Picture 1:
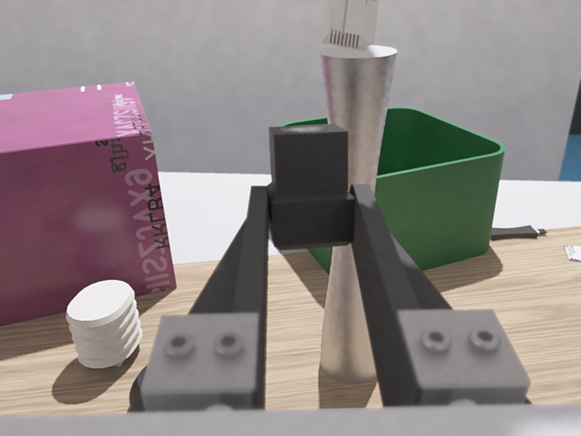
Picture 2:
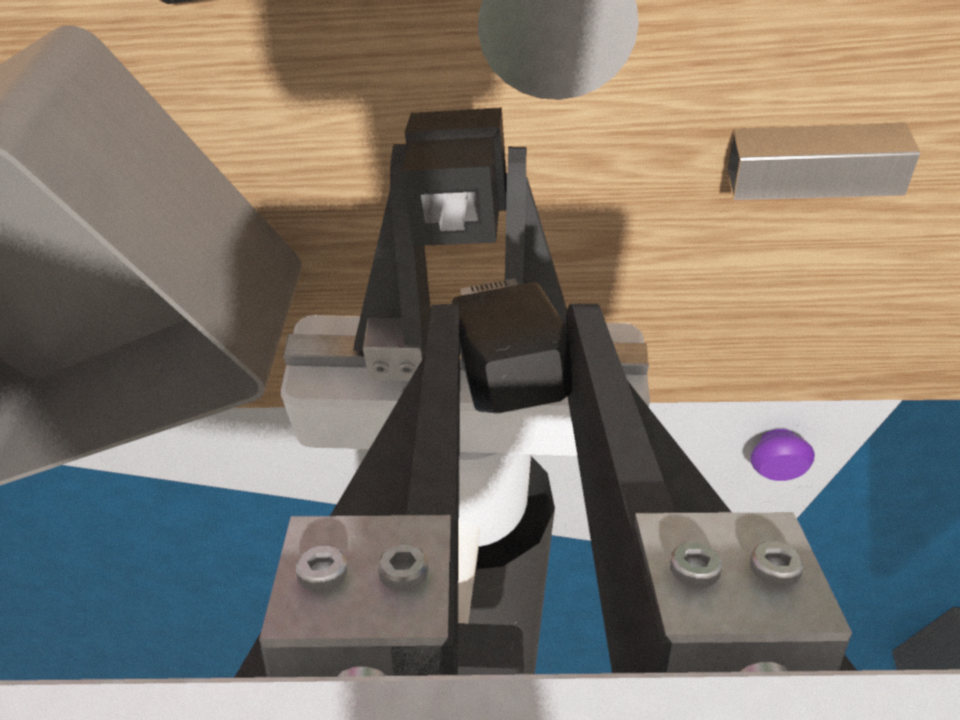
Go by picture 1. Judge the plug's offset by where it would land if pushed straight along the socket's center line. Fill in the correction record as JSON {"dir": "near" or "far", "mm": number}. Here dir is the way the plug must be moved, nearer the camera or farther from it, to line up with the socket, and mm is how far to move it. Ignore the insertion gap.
{"dir": "far", "mm": 8.4}
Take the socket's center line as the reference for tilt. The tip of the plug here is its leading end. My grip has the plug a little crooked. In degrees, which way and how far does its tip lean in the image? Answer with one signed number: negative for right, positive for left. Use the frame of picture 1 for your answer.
9°
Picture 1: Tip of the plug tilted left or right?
Left
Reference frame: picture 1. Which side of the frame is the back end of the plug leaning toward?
Right
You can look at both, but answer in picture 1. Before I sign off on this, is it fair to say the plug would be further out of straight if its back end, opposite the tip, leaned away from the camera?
Yes
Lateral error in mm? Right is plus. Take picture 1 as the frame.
11.1 mm
